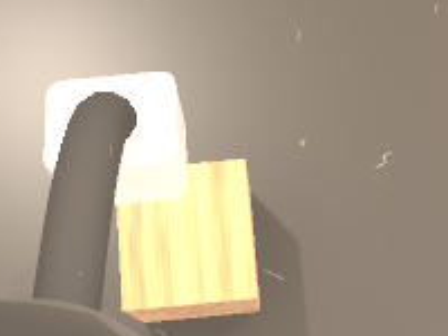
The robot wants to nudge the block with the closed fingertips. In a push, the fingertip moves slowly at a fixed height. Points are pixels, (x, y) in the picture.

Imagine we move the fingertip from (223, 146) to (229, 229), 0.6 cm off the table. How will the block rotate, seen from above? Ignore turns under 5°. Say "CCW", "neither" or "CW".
CW

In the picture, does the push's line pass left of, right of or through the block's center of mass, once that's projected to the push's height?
Right of it

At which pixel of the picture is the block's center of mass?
(191, 245)

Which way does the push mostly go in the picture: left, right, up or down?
down
